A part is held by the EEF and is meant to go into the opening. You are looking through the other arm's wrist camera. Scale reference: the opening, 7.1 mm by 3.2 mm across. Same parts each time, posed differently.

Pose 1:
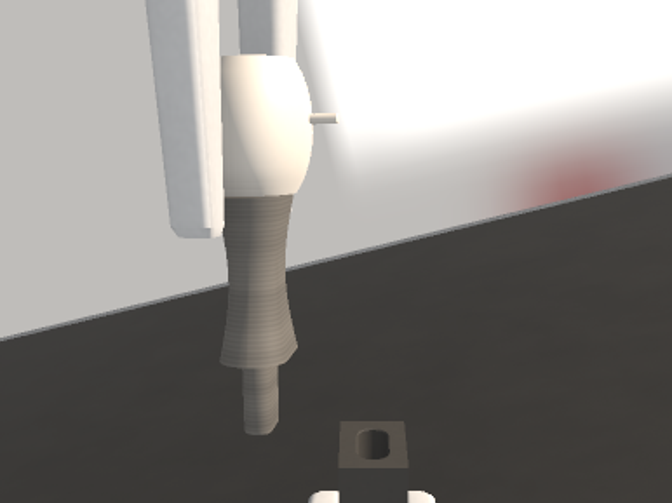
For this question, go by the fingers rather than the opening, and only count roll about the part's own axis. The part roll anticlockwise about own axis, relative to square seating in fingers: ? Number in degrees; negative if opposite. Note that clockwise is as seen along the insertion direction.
11
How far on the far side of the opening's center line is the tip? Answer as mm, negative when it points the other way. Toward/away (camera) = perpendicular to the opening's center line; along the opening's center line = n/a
1.3
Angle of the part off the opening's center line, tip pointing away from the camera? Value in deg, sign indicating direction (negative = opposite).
-9
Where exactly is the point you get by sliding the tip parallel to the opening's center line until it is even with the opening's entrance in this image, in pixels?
(262, 440)
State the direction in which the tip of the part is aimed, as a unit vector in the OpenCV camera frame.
[0.02, 0.97, 0.25]

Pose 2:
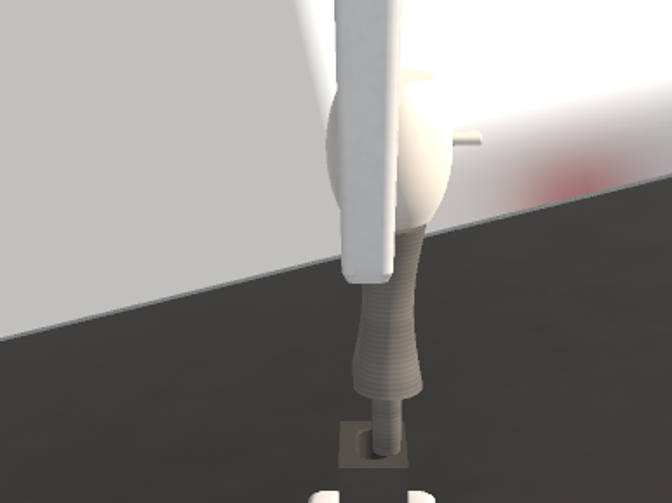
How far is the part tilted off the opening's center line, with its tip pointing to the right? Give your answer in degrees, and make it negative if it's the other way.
0
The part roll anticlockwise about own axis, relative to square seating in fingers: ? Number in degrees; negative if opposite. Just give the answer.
0
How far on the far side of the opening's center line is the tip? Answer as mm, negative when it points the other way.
0.2
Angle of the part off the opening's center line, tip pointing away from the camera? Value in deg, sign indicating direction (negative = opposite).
1
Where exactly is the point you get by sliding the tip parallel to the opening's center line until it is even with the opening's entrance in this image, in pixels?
(385, 443)
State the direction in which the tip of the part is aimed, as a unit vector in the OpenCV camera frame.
[0.02, 0.91, 0.41]

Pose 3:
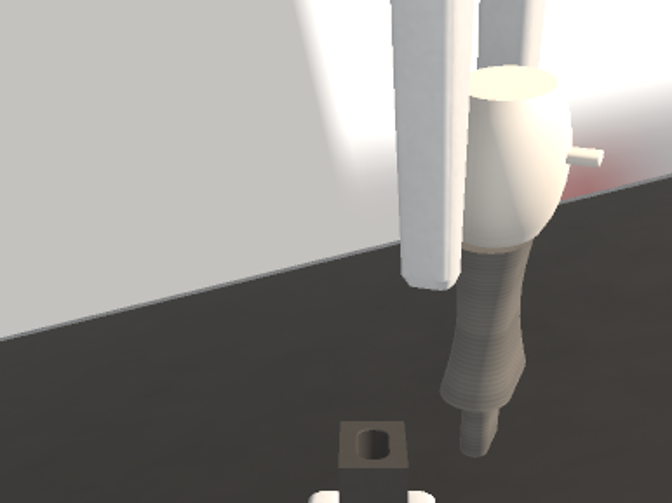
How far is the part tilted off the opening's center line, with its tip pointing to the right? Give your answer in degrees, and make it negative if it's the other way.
-1
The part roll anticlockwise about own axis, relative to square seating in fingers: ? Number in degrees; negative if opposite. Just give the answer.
5
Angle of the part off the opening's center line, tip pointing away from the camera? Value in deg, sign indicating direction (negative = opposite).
9
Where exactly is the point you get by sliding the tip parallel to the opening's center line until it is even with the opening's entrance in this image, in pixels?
(478, 445)
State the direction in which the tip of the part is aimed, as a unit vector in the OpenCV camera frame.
[0.03, 0.84, 0.54]

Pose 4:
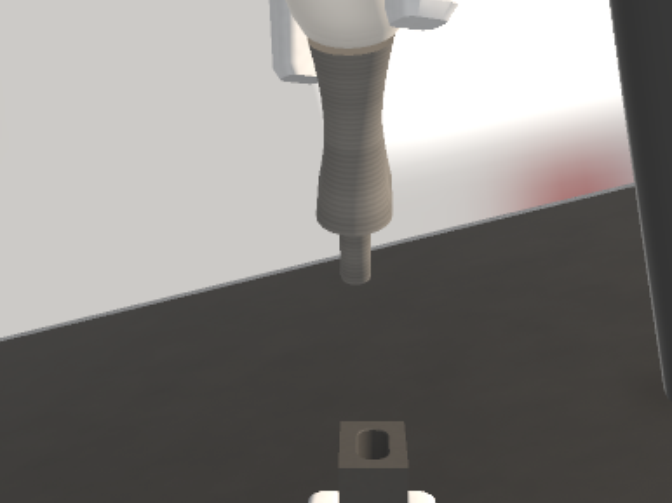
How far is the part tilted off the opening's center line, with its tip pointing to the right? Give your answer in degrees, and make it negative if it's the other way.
1
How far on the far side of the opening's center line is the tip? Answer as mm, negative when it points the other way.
-0.2
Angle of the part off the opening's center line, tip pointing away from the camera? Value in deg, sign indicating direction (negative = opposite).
20
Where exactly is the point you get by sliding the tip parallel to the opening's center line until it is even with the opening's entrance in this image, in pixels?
(356, 444)
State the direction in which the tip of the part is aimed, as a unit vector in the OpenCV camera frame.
[0.05, 0.73, 0.68]

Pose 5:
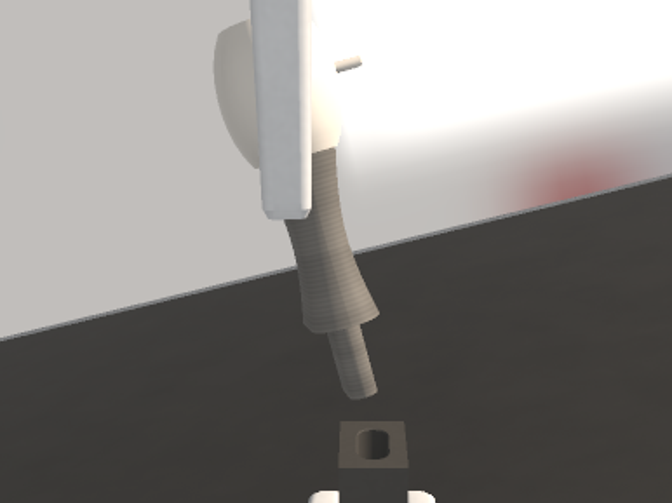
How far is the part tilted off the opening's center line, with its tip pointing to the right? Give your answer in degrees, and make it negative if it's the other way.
15
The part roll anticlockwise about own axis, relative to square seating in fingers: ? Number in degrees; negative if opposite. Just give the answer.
8
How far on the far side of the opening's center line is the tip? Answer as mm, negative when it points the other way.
-0.2
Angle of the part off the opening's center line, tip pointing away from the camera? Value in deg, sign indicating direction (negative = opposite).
-9
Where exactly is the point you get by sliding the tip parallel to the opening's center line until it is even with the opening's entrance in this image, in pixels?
(360, 444)
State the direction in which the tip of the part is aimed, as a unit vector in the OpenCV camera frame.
[0.27, 0.94, 0.23]

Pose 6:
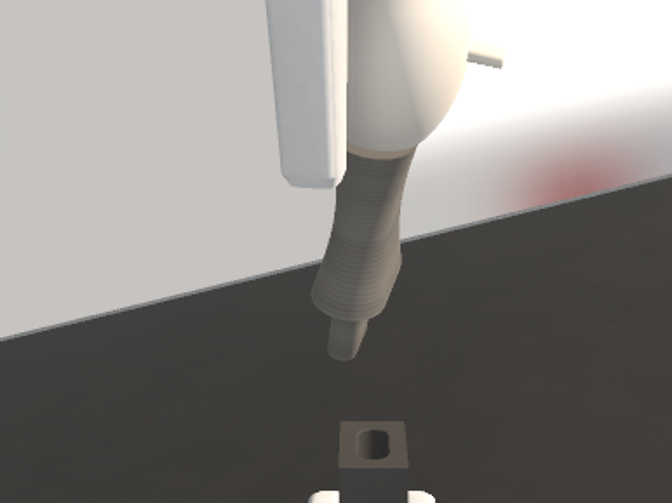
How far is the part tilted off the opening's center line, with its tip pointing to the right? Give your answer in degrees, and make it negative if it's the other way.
-8
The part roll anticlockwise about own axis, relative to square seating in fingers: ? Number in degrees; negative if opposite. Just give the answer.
3
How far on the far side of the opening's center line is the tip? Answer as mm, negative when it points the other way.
-1.9
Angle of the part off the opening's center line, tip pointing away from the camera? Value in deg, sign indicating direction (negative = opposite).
21
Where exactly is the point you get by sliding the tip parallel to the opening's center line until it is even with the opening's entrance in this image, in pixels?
(347, 451)
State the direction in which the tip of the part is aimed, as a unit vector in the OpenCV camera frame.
[-0.10, 0.71, 0.69]

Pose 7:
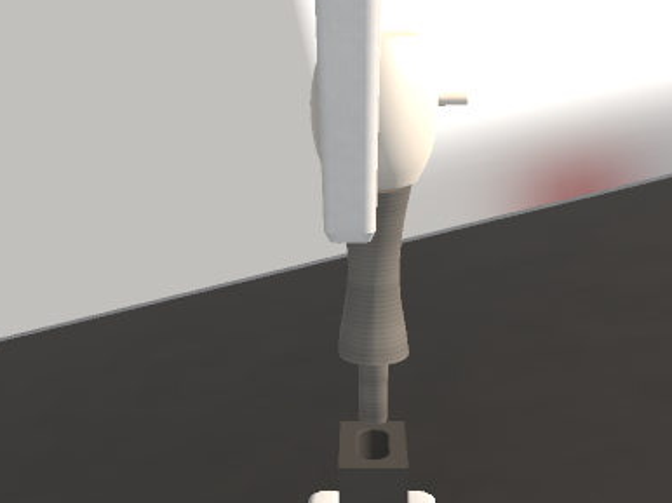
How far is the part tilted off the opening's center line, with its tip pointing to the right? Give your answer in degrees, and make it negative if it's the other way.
0
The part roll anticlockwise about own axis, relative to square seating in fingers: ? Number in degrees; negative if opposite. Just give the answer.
0
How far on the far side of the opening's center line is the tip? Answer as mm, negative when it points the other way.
0.0
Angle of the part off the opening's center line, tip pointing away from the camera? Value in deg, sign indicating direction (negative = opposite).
0
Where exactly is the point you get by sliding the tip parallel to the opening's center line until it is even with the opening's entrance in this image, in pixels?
(372, 443)
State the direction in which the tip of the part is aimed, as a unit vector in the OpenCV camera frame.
[0.02, 0.92, 0.40]

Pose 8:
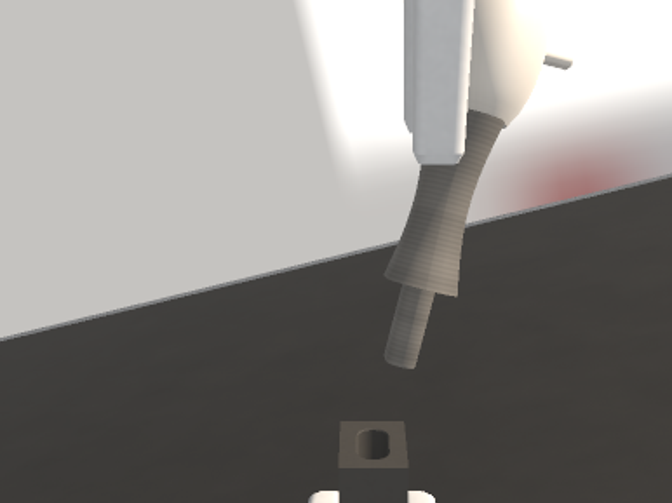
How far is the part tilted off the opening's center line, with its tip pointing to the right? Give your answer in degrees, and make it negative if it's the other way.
-14
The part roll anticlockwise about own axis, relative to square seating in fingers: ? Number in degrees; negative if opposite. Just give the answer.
-2
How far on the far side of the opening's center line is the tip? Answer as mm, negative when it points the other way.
-2.0
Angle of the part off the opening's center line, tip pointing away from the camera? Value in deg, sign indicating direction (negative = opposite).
-15
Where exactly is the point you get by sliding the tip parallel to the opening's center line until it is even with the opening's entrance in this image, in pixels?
(397, 452)
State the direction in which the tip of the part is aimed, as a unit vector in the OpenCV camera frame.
[-0.24, 0.96, 0.17]
